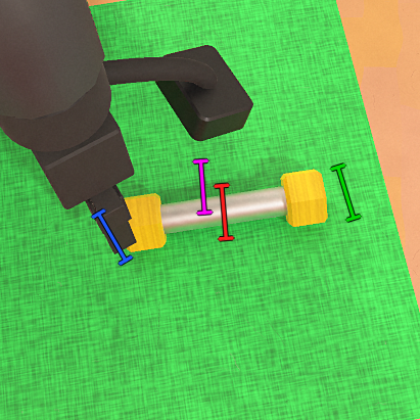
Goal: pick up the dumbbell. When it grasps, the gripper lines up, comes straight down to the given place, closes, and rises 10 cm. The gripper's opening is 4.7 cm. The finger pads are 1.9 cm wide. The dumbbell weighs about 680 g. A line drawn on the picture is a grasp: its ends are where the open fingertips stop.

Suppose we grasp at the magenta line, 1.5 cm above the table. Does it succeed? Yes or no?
No
